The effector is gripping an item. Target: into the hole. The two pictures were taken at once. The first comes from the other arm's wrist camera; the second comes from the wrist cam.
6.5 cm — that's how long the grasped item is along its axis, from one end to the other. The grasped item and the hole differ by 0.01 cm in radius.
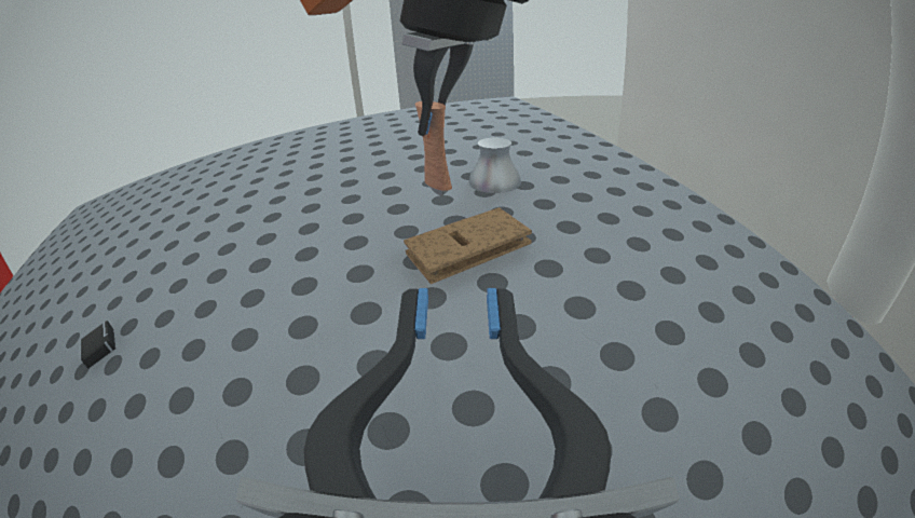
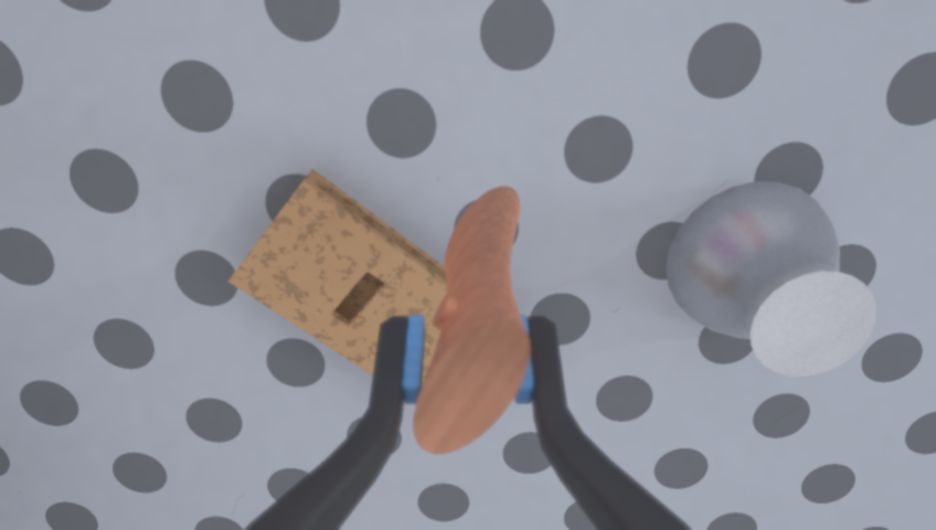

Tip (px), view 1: [439, 193]
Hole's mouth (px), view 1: [459, 238]
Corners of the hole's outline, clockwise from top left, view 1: [448, 233], [456, 230], [470, 243], [462, 246]
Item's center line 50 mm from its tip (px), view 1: [432, 126]
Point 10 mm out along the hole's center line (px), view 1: [458, 224]
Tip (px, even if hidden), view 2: [482, 223]
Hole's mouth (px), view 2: [357, 299]
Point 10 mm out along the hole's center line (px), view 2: [351, 318]
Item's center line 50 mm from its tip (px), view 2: [473, 336]
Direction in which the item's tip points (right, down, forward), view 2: [0.05, -0.43, 0.90]
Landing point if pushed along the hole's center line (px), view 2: [481, 206]
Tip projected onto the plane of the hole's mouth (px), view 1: [440, 207]
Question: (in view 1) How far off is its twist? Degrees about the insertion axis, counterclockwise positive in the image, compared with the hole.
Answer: +11
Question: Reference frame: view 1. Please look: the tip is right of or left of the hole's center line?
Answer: Left
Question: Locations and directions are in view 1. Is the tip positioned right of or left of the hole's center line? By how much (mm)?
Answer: Left, 11.0 mm
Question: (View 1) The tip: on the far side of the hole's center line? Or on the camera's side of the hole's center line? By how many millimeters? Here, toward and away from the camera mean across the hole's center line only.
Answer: Far side, 41.6 mm
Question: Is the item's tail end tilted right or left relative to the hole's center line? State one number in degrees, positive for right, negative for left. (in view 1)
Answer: -1
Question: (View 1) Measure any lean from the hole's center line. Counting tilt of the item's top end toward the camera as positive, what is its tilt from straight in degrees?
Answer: 3°
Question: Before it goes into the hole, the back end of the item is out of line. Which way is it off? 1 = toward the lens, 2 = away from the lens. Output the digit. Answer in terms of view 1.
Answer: 1
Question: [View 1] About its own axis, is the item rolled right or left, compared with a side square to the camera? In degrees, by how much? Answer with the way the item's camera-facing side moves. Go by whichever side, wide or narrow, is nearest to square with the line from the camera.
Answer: Right, 36°
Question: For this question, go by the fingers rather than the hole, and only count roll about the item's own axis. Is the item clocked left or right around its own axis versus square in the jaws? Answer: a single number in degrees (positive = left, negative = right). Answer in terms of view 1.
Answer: 29
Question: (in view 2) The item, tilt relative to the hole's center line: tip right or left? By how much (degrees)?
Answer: Right, 3°
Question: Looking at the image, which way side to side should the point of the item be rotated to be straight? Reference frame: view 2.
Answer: Left
